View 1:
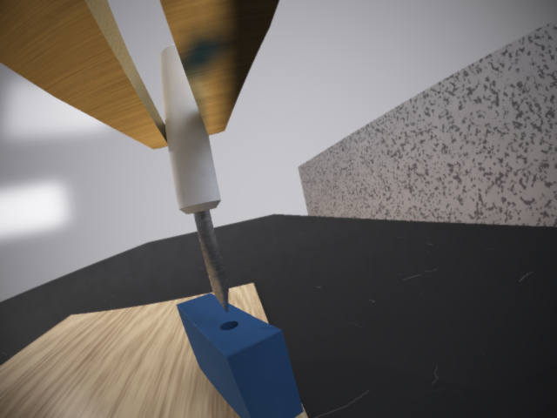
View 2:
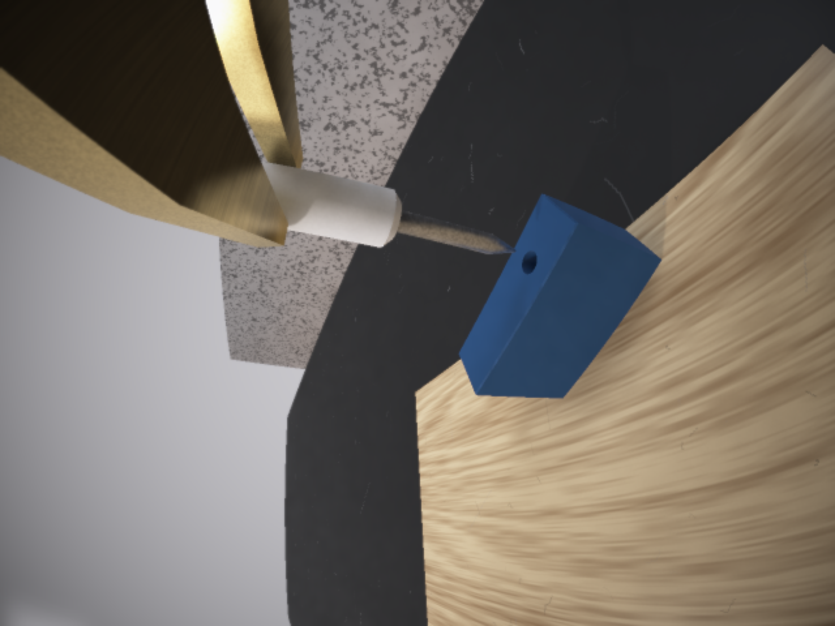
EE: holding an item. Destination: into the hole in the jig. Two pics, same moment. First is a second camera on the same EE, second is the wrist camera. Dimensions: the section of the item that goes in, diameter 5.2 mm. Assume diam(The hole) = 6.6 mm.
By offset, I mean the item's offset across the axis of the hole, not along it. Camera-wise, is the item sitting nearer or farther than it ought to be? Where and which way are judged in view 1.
nearer
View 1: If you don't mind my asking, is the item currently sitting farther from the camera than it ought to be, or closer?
closer
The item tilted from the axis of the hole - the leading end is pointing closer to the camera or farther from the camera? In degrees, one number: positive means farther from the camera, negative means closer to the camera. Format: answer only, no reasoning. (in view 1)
0
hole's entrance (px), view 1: (229, 325)
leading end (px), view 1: (227, 311)
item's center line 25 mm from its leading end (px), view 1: (207, 237)
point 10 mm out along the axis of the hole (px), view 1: (221, 299)
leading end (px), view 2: (515, 251)
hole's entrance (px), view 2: (529, 262)
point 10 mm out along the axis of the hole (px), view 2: (499, 254)
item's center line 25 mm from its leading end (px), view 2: (427, 228)
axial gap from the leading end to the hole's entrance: 6 mm
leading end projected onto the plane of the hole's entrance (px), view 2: (532, 256)
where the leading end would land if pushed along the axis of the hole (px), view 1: (231, 327)
